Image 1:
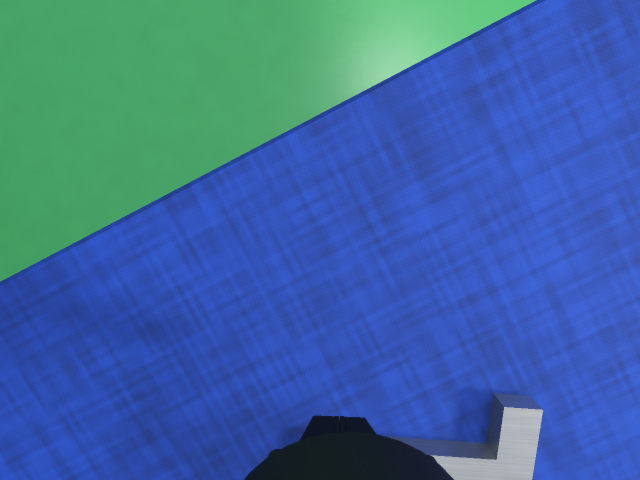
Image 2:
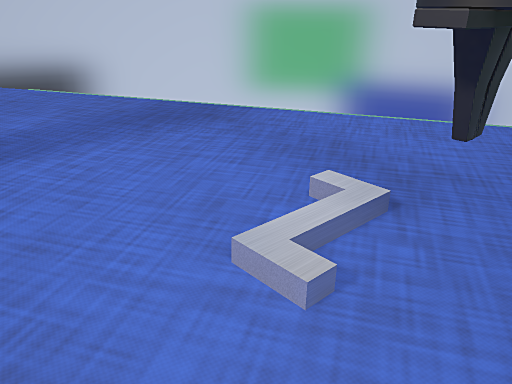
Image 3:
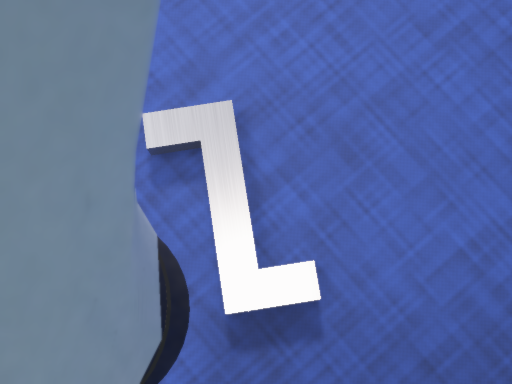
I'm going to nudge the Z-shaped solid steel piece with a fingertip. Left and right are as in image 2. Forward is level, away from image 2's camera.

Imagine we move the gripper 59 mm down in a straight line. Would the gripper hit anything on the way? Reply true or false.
true
